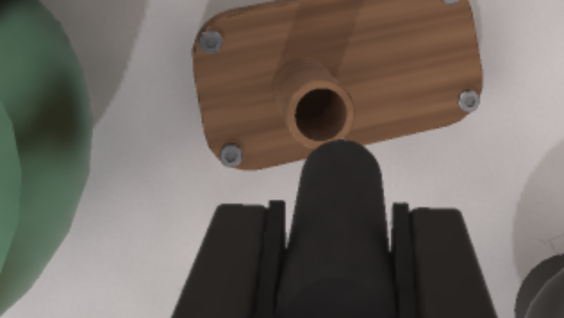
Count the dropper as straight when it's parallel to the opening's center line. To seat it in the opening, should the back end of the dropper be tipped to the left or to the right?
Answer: right
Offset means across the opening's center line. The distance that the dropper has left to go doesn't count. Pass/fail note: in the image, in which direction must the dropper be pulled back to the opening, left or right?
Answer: Left
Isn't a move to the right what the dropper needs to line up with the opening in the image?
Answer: No
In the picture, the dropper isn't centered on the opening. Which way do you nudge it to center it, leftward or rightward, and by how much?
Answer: Leftward, 1 mm
